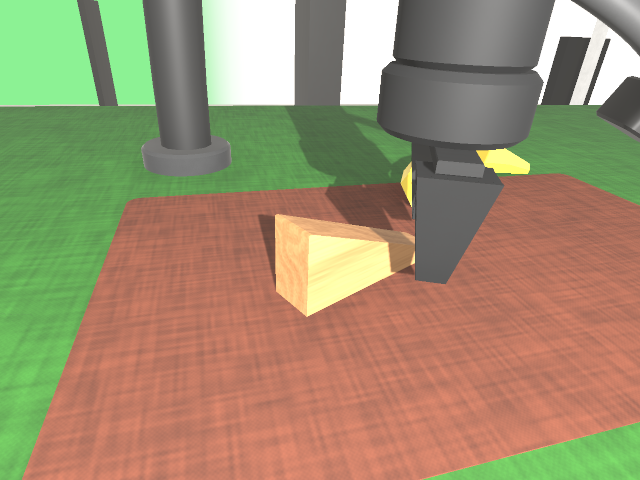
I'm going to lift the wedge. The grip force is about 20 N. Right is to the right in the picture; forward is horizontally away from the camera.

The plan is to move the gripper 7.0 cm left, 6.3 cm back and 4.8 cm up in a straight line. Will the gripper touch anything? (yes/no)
no
